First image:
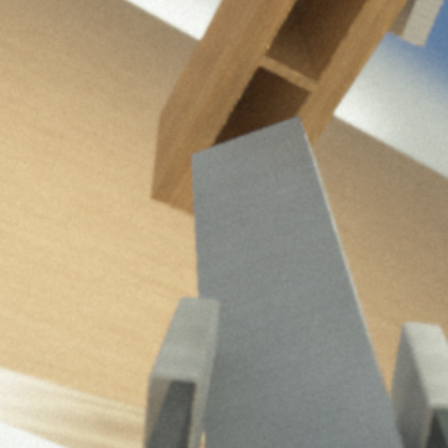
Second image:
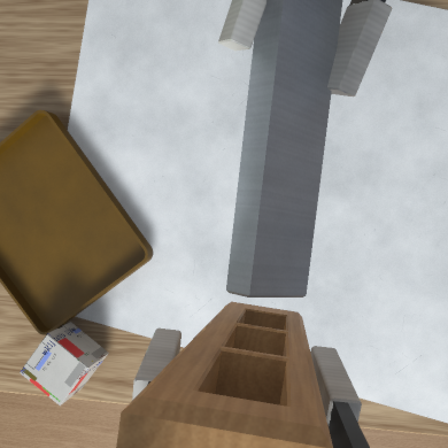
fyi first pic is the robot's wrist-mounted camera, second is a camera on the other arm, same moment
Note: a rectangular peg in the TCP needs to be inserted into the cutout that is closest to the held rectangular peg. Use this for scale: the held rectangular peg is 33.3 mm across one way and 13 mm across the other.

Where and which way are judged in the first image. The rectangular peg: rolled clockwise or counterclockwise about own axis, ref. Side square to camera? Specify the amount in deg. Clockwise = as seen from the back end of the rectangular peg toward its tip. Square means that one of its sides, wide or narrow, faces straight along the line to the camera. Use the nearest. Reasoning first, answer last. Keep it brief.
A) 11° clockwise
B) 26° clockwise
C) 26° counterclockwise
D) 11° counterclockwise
Across its tip, its midline runs from (202, 169) to (302, 134)
Square to the camera, that would run from (199, 161) to (304, 142)
So it's rolled about 11° counterclockwise
Final answer: D

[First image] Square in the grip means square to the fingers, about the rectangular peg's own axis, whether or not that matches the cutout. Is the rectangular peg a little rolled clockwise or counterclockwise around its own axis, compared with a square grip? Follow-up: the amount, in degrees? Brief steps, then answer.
Across its tip, its midline runs from (202, 169) to (302, 134)
Square in the fingers, that would run from (198, 149) to (304, 154)
So it's rolled about 25° counterclockwise
Final answer: 25° counterclockwise

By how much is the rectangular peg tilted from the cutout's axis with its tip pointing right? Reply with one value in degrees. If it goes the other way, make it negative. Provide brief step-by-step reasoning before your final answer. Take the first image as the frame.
Tip at (252, 151)
50 mm back along its center line: (270, 251)
If it were straight, that would be at (264, 249)
The difference has a component of 6.3 px right
At about 4.15 px/mm, that's 6.3 / 4.15 = 1.5 mm
Its back end leans asin(1.5 / 50) = 2° that way, so its tip points left
Final answer: -2

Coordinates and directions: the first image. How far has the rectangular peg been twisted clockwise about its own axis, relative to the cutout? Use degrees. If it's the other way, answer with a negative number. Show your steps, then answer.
Across its tip, its midline runs from (202, 169) to (302, 134)
Matched to the cutout, that would run from (227, 192) to (278, 108)
So it's rolled about 41° clockwise
Final answer: 41

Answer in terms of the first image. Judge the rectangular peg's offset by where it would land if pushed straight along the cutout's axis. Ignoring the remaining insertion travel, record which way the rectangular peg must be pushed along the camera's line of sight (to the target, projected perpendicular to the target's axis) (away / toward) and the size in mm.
Toward, 2.2 mm

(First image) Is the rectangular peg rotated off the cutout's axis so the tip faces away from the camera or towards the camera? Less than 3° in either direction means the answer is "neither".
neither

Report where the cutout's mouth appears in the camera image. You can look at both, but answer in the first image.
(254, 131)

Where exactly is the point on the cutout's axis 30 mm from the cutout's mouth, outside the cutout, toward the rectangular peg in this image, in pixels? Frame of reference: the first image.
(260, 180)

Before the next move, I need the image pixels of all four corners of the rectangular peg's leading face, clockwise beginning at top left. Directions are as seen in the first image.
(195, 154), (296, 118), (308, 149), (209, 184)

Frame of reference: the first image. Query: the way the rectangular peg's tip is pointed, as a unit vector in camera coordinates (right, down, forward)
[-0.16, -0.55, 0.82]

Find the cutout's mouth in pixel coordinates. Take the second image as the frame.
(264, 318)

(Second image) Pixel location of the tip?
(267, 295)

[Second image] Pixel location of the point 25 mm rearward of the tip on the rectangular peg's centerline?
(274, 233)

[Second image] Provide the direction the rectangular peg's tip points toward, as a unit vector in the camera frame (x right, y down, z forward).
[-0.11, 0.99, 0.07]

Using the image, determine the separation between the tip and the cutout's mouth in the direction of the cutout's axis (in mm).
9.0

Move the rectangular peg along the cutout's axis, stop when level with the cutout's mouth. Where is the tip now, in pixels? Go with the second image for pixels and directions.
(263, 317)

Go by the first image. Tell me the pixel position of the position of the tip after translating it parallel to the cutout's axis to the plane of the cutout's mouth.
(250, 138)
